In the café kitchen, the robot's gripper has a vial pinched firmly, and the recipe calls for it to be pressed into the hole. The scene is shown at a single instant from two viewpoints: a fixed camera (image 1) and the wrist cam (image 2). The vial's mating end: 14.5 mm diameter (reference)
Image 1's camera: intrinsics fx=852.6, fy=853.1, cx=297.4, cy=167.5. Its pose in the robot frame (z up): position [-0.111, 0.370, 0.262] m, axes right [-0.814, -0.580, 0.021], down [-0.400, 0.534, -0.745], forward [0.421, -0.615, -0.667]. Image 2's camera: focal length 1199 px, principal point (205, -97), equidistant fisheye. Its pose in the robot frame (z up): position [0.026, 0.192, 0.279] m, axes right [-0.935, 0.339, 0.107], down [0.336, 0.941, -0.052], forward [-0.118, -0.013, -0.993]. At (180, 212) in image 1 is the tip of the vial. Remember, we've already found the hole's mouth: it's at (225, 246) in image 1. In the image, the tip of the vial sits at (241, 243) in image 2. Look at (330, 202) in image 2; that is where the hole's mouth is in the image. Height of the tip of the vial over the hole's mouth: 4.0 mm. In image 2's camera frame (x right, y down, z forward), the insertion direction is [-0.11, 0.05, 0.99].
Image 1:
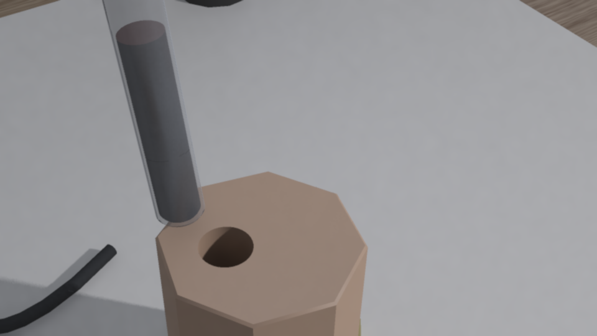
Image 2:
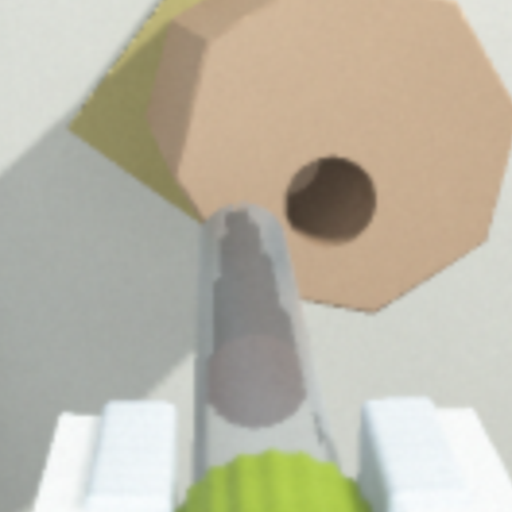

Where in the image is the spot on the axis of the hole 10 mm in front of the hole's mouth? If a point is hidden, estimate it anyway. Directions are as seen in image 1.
(224, 222)
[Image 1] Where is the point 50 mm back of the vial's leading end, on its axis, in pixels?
(147, 65)
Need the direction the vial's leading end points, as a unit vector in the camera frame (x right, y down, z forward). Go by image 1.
[0.08, 0.78, 0.62]
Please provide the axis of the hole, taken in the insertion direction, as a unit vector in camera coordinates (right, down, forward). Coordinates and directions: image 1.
[-0.02, 0.75, 0.67]
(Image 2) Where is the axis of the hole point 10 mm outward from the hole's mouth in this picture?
(343, 214)
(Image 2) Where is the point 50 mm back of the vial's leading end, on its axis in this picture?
(253, 353)
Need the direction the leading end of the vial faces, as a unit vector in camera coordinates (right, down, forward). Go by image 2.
[0.00, 0.00, 1.00]
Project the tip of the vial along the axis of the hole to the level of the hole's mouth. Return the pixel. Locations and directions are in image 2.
(238, 237)
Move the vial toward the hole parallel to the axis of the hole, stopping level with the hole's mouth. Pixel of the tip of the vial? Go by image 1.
(181, 221)
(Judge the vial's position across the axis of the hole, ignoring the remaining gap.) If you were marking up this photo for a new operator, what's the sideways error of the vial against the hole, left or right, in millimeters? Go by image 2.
Left, 15.7 mm
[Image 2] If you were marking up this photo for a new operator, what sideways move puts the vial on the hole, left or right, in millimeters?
Right, 15.7 mm
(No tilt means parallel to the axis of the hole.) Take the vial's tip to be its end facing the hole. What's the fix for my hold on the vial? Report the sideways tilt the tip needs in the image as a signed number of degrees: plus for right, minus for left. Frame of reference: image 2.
-6°
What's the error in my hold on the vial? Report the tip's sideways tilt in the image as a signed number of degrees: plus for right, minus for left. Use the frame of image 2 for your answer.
6°
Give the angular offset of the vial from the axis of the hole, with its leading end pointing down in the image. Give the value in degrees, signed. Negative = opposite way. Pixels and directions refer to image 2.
-3
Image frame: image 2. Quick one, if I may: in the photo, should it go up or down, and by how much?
Up, 5.7 mm
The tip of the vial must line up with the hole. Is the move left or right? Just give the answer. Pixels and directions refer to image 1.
Right
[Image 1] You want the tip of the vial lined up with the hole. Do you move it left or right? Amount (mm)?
Right, 12.1 mm
